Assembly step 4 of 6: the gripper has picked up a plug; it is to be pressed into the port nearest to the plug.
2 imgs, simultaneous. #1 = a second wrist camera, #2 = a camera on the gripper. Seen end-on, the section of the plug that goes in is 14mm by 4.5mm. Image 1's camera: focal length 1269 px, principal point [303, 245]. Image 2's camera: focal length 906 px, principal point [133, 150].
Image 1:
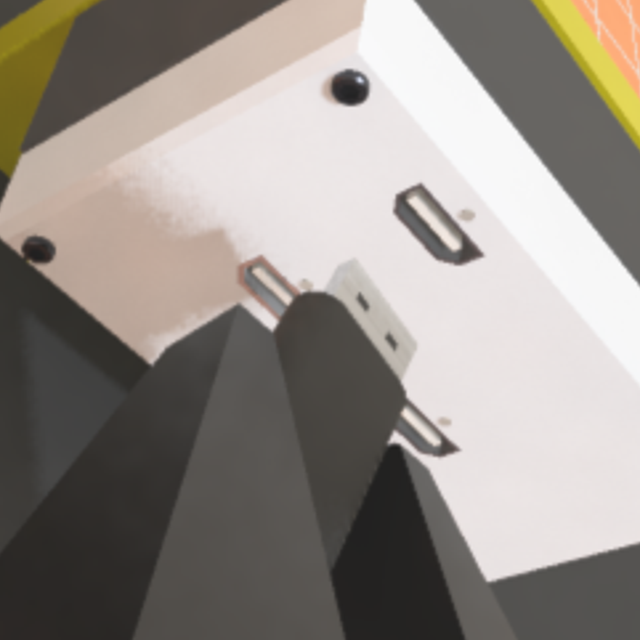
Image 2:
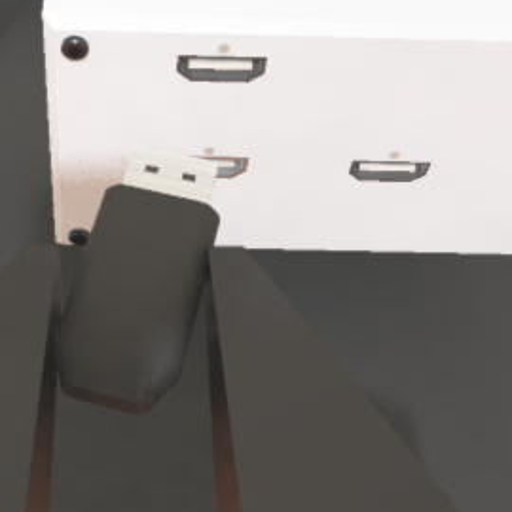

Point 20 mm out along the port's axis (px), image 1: [426, 340]
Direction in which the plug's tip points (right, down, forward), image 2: [0.27, -0.79, 0.56]
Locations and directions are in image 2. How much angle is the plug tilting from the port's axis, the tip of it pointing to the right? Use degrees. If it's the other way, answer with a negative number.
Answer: 16
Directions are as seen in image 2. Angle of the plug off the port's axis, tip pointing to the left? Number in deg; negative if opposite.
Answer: -16
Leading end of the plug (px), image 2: [176, 160]
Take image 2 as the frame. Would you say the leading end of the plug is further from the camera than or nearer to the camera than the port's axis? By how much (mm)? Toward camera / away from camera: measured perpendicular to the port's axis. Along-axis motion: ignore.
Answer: Further, 1 mm
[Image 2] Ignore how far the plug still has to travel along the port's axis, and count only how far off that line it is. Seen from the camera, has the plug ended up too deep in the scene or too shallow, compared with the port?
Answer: Too deep
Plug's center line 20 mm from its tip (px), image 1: [317, 413]
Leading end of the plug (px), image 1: [373, 305]
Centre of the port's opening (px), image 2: [220, 69]
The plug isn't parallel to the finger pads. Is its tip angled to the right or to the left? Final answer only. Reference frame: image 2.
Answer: Right
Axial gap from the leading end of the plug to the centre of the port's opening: 20 mm
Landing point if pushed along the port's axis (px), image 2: [173, 76]
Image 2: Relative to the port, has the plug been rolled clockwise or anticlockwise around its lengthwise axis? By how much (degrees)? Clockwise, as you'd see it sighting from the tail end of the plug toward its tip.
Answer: Anticlockwise, 2 deg
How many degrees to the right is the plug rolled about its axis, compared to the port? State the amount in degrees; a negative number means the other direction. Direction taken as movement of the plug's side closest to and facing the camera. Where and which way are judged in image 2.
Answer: -2
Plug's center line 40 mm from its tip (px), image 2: [108, 384]
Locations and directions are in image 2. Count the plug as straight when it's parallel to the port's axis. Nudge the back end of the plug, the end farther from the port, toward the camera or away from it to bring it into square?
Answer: Toward the camera
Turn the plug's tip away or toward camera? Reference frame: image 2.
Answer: away
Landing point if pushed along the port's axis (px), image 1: [386, 195]
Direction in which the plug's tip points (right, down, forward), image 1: [0.35, -0.56, 0.75]
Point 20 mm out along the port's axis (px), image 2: [227, 154]
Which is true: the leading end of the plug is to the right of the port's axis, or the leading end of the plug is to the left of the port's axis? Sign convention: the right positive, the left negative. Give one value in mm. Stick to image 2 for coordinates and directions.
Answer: -9
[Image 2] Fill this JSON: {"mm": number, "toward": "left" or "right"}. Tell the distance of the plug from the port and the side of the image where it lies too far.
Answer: {"mm": 9, "toward": "left"}
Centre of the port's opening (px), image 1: [434, 228]
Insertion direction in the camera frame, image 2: [0.00, -0.75, 0.66]
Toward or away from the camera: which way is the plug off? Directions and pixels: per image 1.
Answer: Toward the camera
